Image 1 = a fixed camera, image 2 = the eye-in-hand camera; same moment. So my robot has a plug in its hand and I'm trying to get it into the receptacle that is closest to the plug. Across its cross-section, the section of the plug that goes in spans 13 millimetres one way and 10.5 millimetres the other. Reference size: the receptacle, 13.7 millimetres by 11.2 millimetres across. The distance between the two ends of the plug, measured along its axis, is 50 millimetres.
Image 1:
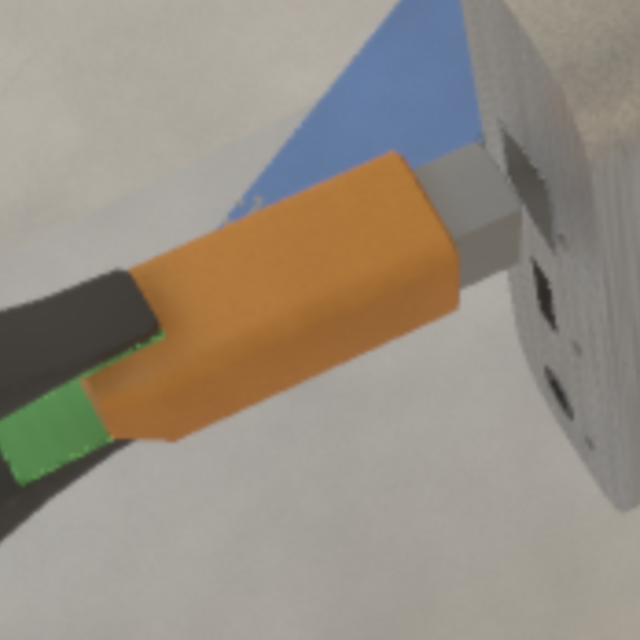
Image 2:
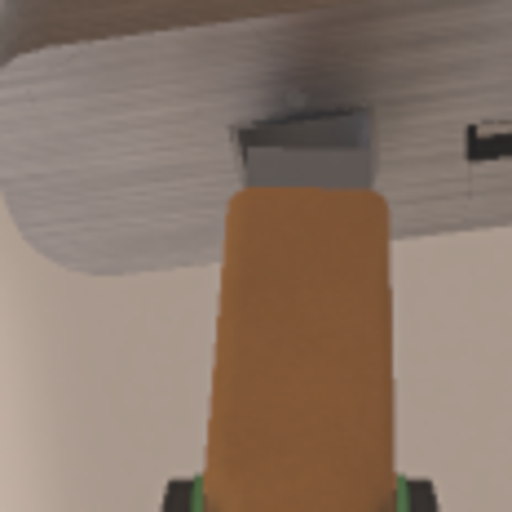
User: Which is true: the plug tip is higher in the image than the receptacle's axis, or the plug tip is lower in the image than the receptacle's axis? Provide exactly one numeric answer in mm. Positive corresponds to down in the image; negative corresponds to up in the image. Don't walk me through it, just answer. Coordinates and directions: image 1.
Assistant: 0
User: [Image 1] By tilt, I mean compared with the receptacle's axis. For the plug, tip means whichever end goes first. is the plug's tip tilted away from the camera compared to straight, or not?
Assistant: yes
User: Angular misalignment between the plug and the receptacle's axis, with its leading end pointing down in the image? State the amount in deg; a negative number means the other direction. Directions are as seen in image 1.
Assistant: 1
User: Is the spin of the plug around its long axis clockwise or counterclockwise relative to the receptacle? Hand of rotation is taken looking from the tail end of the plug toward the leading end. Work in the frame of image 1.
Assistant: Clockwise
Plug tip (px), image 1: [500, 197]
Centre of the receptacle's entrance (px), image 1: [528, 186]
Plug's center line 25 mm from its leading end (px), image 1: [299, 289]
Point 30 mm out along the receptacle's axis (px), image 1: [288, 303]
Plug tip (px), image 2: [309, 188]
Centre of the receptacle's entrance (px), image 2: [308, 165]
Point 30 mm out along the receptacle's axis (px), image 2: [317, 367]
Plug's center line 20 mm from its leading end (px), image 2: [305, 321]
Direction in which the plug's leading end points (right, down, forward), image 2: [0.02, -0.80, 0.60]
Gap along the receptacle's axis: 3 mm
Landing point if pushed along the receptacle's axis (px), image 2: [308, 168]
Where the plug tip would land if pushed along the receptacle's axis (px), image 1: [527, 184]
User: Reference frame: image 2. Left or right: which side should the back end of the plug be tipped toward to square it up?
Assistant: Right
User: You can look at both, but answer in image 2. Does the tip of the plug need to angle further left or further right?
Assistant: Further left
